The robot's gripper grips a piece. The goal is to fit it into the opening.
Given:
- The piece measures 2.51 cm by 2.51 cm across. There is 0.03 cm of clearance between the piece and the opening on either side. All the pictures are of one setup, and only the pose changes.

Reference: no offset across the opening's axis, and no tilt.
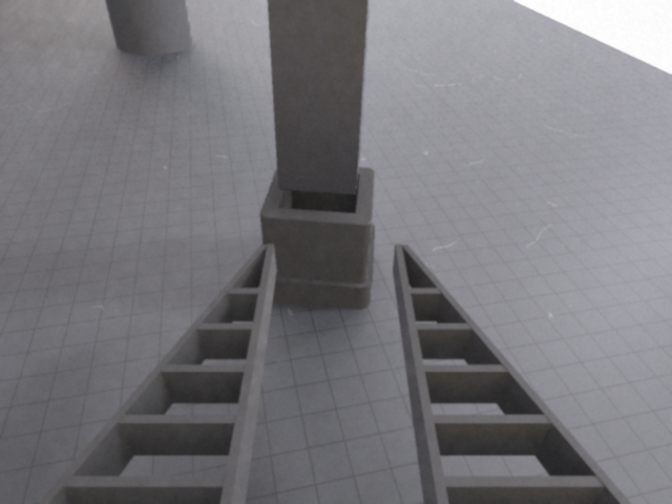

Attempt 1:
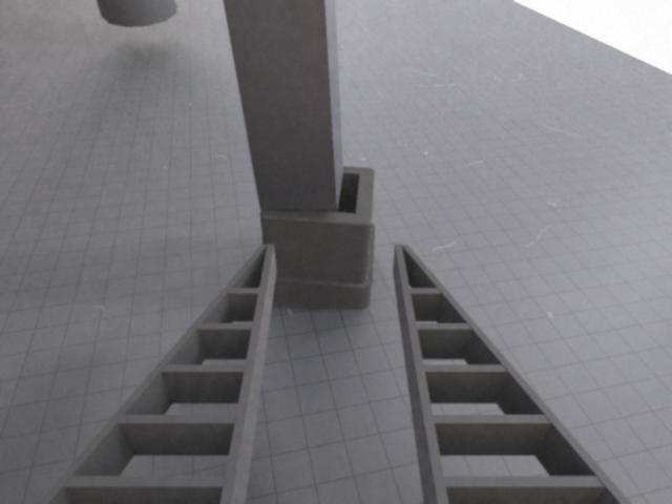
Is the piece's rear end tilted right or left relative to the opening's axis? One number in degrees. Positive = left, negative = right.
4.3
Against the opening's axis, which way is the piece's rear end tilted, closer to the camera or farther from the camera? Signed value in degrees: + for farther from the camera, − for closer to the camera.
0.5
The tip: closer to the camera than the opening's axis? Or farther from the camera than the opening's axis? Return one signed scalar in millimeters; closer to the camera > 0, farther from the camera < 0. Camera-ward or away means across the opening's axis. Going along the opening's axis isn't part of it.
2.7
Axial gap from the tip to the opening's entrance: 1.1 mm

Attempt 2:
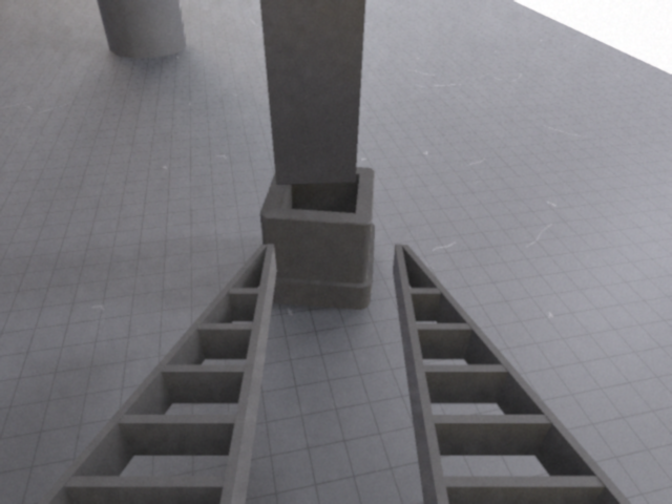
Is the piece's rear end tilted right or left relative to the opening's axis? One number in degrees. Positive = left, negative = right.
0.7
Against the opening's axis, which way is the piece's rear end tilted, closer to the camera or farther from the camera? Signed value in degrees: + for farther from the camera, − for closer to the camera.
-6.2
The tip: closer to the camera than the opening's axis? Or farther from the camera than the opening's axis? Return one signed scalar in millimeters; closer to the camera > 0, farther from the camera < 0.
-0.1
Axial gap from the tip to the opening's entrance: 10.8 mm

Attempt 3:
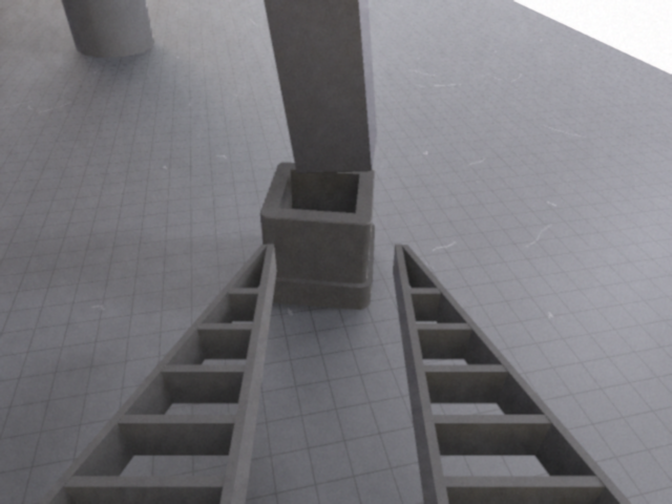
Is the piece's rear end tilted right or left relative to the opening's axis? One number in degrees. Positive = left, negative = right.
8.0
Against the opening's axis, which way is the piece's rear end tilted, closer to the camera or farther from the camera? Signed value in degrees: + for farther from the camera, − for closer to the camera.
-0.2
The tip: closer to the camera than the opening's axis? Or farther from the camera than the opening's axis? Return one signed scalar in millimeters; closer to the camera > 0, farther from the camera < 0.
-7.2
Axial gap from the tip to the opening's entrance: 9.9 mm

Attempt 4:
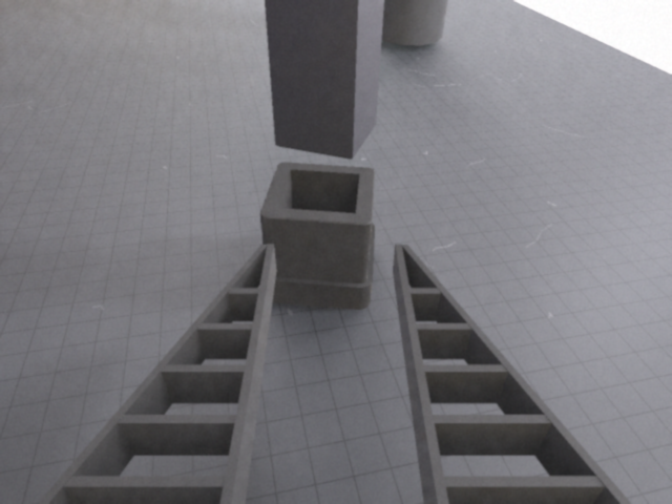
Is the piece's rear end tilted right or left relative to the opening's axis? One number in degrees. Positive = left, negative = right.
0.9
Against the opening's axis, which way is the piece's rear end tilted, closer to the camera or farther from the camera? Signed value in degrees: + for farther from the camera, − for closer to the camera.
0.2
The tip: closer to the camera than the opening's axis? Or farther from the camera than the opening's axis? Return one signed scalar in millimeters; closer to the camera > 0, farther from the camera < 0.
0.9
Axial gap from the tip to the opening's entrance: 20.6 mm

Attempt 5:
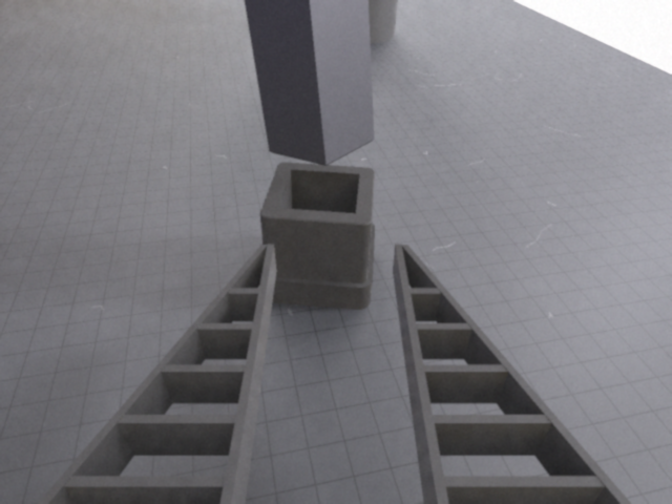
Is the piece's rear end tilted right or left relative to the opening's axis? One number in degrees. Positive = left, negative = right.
6.2
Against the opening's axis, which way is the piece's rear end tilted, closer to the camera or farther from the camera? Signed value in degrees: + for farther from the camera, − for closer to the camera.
7.3
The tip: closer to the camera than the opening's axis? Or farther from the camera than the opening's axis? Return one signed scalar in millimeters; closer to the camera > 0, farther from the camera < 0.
-3.4
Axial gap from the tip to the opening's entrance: 14.5 mm

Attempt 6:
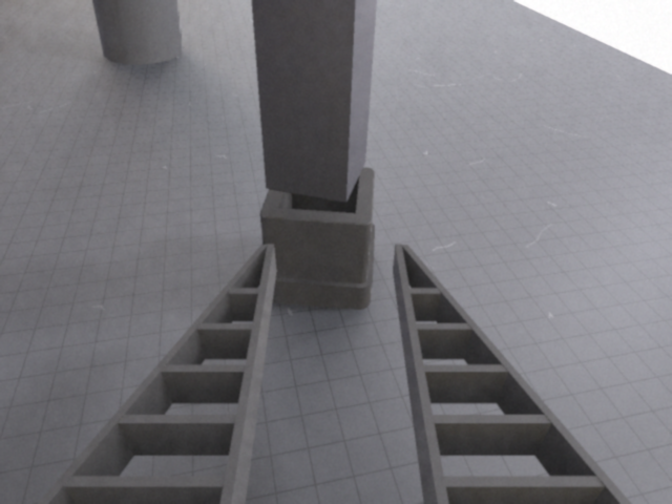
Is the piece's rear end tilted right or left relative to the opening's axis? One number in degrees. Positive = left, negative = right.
0.1
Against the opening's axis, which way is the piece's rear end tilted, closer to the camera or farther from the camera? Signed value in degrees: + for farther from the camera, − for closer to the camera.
0.1
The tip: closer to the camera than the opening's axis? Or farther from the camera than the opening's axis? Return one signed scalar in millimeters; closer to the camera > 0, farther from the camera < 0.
10.9
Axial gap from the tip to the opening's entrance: 11.6 mm

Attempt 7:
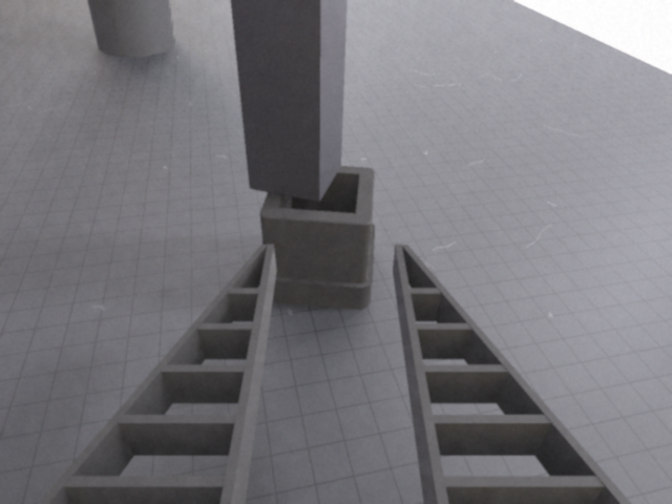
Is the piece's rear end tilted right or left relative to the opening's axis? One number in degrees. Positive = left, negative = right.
0.0
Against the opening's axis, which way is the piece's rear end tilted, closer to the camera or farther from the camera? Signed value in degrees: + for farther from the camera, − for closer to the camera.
0.0
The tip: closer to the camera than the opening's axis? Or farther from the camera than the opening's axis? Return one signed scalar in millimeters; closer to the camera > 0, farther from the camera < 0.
-5.1
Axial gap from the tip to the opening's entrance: 1.6 mm
